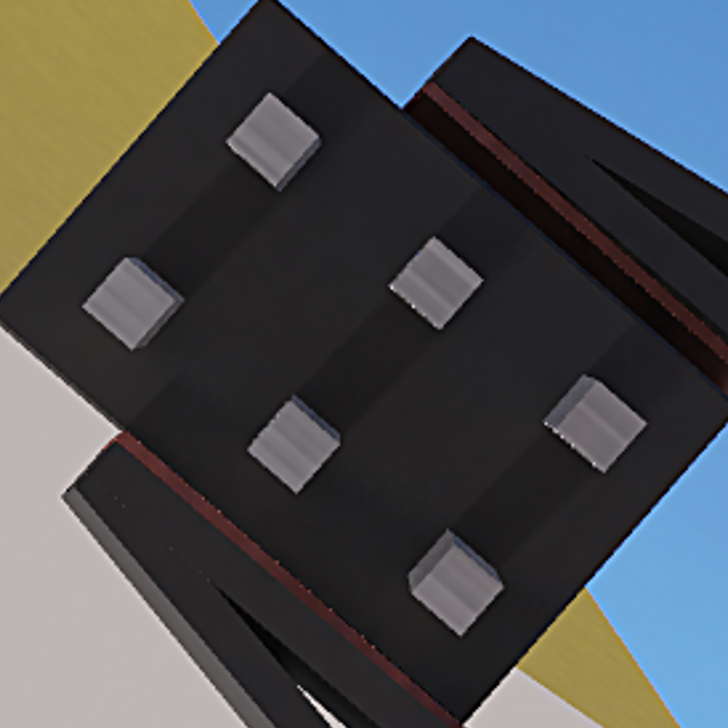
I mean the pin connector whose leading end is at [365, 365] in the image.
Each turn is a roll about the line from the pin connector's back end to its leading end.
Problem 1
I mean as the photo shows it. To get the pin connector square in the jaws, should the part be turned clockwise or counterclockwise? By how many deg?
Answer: counterclockwise, 0.1°

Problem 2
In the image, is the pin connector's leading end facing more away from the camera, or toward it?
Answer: toward
